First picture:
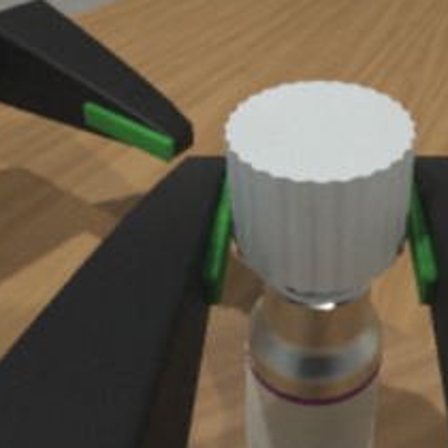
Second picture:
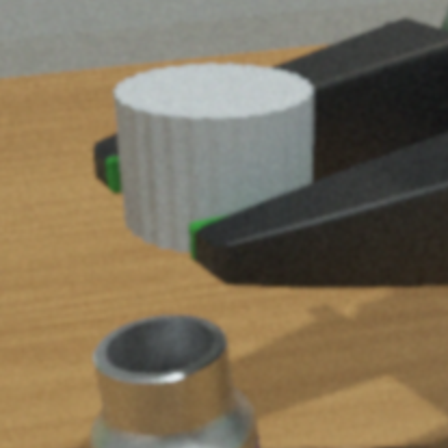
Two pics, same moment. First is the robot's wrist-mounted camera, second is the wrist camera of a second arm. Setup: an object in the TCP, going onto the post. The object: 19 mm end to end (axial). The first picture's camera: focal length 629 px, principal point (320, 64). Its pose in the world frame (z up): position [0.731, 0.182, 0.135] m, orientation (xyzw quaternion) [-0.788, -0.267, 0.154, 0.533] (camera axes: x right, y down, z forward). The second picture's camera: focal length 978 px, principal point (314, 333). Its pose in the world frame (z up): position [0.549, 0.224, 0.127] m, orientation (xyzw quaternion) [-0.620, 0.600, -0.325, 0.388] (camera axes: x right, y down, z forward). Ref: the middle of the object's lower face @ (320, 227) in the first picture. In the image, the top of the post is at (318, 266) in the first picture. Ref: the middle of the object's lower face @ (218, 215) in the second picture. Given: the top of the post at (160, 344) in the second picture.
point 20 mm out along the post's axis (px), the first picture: (322, 176)
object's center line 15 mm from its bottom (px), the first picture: (320, 148)
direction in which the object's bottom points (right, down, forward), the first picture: [0.00, 0.90, 0.44]
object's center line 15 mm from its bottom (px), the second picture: (215, 118)
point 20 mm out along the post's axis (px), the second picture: (140, 225)
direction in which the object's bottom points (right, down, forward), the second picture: [-0.01, 0.87, 0.49]
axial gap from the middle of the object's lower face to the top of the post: 18.3 mm
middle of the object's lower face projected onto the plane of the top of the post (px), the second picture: (231, 322)
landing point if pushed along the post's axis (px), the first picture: (315, 314)

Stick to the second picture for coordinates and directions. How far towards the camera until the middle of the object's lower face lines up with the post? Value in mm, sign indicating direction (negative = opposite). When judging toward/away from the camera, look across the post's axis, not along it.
4.2

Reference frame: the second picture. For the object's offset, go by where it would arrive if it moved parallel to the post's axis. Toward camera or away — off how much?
4.2 mm away from the camera.

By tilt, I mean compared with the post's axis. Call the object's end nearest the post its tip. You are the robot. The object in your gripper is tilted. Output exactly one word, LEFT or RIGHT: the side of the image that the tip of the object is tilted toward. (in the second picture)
LEFT

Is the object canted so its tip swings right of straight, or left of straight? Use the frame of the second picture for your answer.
Left

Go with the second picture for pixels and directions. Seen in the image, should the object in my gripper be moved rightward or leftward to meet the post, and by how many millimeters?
Leftward, 11.5 mm

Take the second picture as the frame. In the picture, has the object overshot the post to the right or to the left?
It has overshot to the right.

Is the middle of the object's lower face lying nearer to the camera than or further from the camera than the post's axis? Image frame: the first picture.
nearer

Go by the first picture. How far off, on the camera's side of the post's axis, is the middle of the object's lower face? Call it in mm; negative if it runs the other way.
12.2
